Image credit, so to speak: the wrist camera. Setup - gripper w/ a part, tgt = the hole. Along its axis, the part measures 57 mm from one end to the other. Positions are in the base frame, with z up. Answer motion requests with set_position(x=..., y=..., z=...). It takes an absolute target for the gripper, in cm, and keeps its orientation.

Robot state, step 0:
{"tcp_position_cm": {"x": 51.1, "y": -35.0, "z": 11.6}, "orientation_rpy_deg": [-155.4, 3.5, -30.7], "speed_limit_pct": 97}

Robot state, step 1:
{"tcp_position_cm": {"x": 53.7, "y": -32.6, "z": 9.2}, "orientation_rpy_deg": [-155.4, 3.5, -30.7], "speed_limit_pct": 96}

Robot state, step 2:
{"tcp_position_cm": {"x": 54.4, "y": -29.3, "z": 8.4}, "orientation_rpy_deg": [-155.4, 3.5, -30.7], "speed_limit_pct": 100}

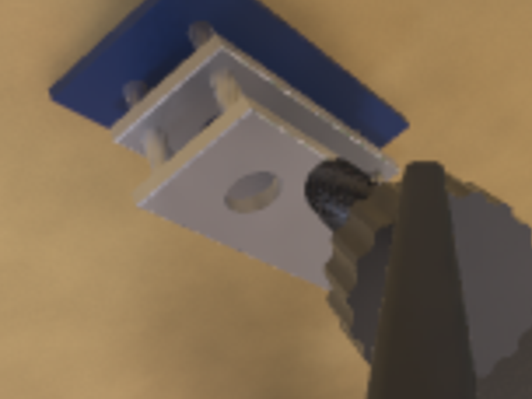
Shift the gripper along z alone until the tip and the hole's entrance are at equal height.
set_position(x=54.4, y=-29.3, z=7.1)
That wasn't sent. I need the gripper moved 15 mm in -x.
set_position(x=52.9, y=-29.3, z=8.4)
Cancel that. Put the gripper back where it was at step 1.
set_position(x=53.7, y=-32.6, z=9.2)
